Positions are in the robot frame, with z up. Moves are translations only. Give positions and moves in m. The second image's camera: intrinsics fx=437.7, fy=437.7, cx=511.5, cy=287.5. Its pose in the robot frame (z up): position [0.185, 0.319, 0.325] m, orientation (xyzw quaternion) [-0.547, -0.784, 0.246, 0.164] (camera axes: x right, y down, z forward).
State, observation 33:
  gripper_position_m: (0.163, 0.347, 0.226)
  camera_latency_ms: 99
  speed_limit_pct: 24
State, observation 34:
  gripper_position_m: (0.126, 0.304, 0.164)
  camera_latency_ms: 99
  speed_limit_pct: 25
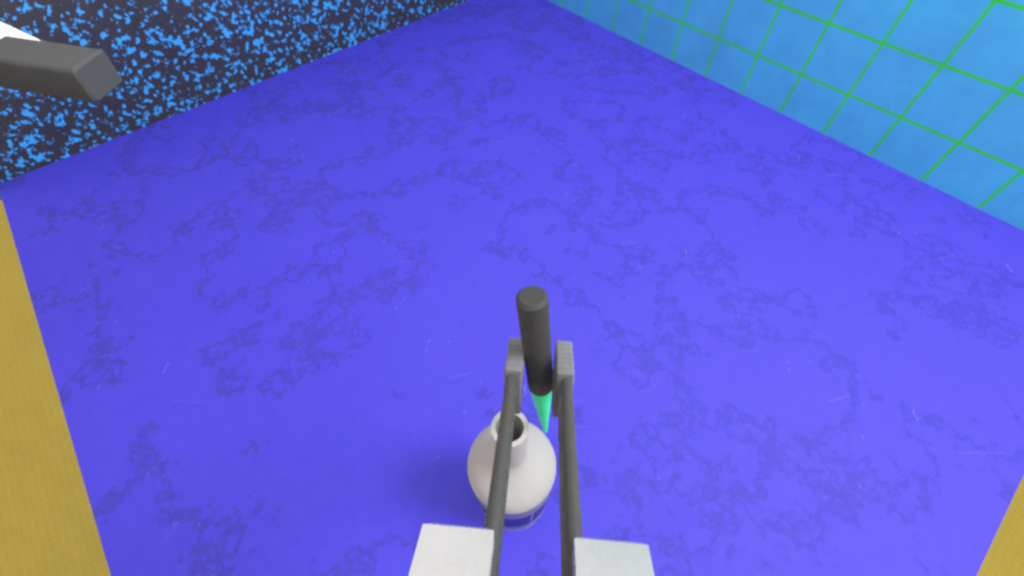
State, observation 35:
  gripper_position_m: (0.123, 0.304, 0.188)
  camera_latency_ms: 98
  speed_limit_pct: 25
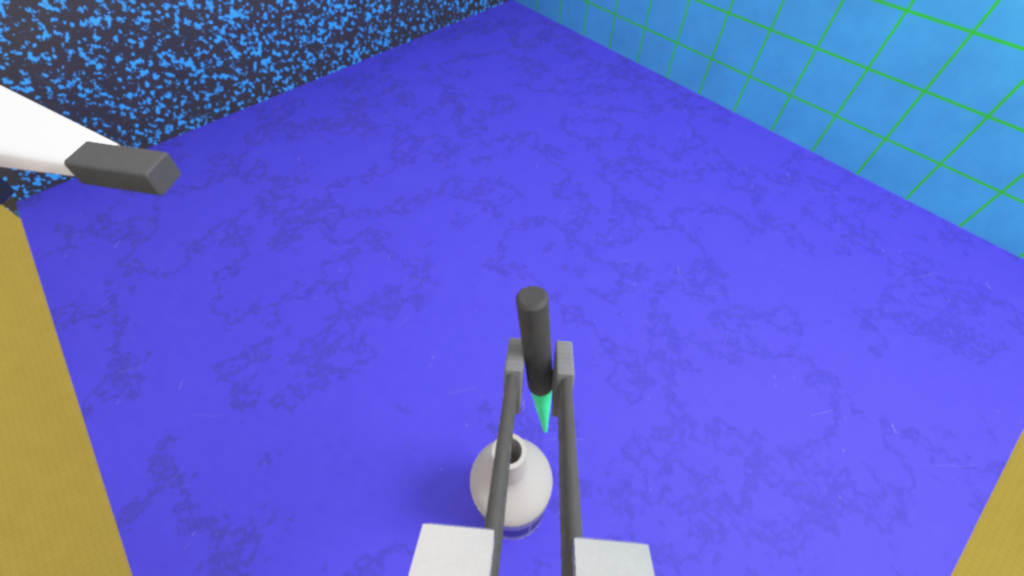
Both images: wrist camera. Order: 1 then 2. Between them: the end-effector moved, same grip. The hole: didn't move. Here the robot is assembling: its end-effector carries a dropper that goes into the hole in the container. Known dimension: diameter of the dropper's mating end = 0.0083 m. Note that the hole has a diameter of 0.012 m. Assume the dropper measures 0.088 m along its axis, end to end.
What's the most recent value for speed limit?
25%
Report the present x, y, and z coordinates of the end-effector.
(0.123, 0.304, 0.188)
